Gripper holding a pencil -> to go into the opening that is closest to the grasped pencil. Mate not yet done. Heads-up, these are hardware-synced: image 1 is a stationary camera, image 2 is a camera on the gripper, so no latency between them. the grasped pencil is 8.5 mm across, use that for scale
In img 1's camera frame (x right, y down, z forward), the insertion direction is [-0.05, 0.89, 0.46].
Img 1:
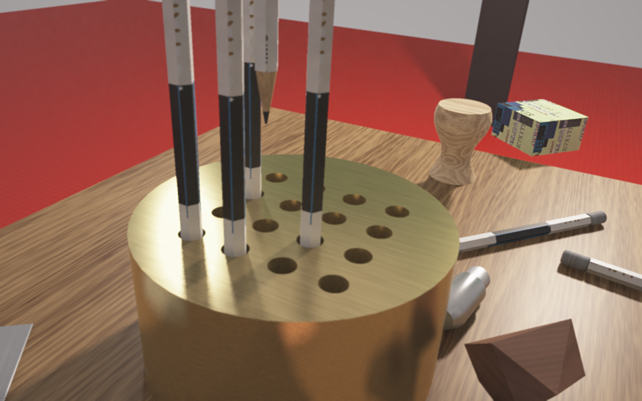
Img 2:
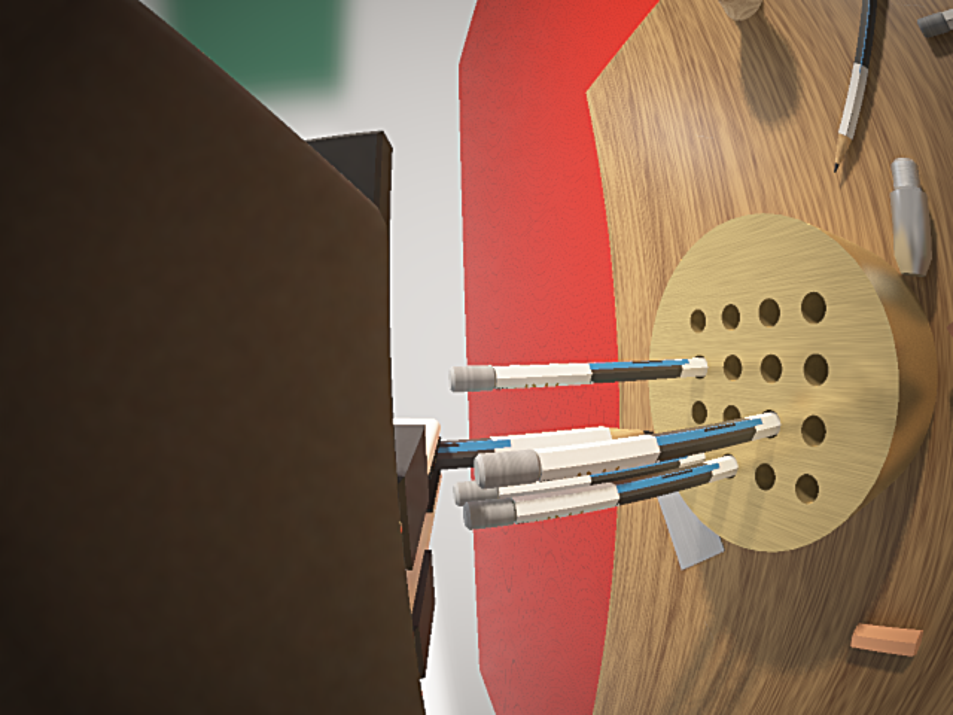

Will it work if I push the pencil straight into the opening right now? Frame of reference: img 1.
Yes. It's lined up and straight, so guide it straight in.
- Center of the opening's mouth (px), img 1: (265, 225)
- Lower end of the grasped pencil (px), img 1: (266, 123)
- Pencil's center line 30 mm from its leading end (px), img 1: (266, 34)
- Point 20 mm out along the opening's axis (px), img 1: (265, 178)
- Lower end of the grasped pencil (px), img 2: (652, 432)
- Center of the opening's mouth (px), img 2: (731, 418)
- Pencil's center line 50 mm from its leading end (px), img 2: (511, 449)
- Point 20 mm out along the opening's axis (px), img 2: (696, 424)
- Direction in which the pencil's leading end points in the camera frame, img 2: [0.98, -0.03, 0.21]
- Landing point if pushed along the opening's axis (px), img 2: (732, 418)
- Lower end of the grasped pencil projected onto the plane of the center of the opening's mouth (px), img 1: (265, 226)
